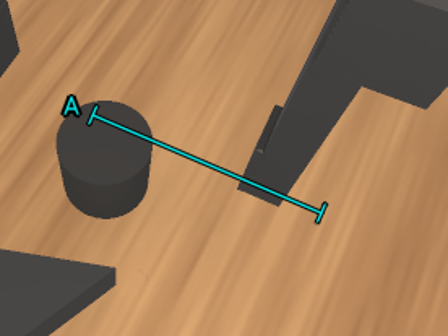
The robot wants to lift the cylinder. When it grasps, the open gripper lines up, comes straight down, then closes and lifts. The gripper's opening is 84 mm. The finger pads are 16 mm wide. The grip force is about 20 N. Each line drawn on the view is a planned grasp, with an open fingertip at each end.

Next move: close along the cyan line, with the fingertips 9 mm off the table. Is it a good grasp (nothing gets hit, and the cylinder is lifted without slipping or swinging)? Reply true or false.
false
